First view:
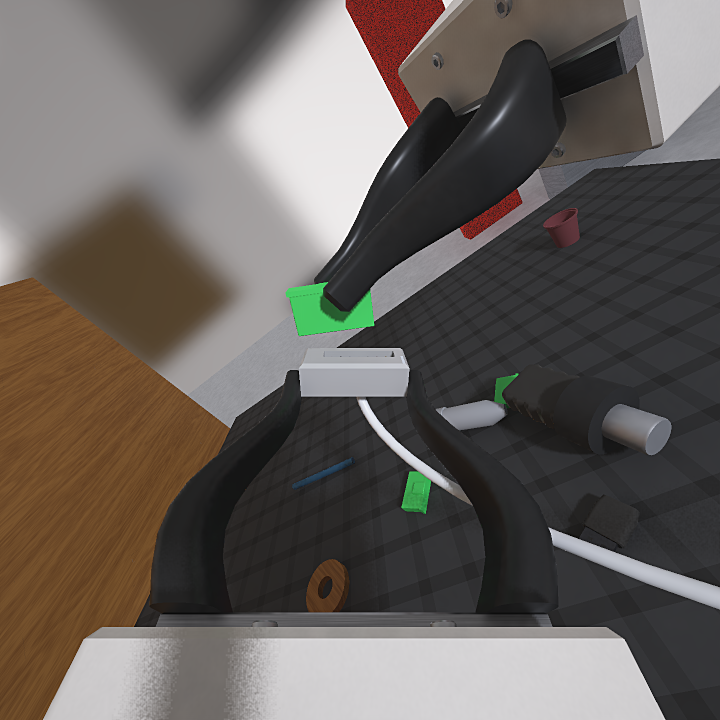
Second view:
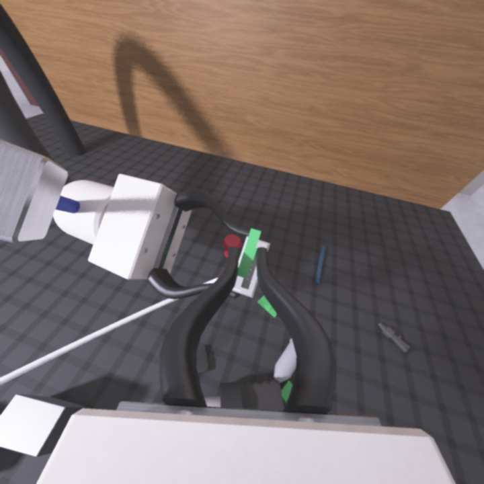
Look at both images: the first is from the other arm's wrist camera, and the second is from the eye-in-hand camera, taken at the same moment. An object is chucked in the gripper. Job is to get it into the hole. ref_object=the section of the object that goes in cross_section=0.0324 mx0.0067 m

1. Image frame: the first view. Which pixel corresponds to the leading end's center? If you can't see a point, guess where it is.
(336, 328)
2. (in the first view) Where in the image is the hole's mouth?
(358, 353)
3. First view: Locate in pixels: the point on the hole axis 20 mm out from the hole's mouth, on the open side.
(359, 311)
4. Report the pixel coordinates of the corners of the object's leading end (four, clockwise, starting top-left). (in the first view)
(300, 331), (373, 320), (374, 326), (298, 336)
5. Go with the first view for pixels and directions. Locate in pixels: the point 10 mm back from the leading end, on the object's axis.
(332, 306)
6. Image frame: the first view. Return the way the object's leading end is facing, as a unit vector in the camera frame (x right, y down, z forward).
[0.14, 0.87, 0.46]
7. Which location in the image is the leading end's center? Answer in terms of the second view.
(248, 256)
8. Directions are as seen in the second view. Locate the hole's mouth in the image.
(250, 269)
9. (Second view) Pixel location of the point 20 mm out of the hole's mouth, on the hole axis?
(251, 271)
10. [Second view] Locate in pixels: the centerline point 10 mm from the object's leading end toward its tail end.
(248, 254)
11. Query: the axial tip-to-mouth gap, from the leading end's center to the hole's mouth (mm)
14
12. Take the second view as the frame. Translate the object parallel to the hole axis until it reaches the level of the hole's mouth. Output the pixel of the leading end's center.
(248, 256)
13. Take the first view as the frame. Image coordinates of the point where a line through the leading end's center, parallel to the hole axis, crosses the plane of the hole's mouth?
(337, 358)
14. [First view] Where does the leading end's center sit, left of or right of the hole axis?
Left
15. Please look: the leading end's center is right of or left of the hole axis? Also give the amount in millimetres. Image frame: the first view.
10 mm left
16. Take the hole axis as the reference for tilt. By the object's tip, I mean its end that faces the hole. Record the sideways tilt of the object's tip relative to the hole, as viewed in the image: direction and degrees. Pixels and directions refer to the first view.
Right, 8°
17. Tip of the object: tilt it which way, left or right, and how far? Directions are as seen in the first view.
8° to the left
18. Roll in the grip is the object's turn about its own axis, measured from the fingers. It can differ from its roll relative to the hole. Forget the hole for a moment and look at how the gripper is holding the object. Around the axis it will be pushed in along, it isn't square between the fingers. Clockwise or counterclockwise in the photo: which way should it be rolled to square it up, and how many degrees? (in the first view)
counterclockwise, 17 degrees
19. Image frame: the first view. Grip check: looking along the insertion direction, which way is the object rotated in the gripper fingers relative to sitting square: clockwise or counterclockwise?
Clockwise
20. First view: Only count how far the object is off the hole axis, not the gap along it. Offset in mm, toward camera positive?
5 mm
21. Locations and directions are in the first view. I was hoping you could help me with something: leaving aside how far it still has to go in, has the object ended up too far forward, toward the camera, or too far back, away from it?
forward
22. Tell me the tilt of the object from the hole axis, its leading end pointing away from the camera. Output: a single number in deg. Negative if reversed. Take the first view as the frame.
2
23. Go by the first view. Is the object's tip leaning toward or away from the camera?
It's leaning away from the camera.
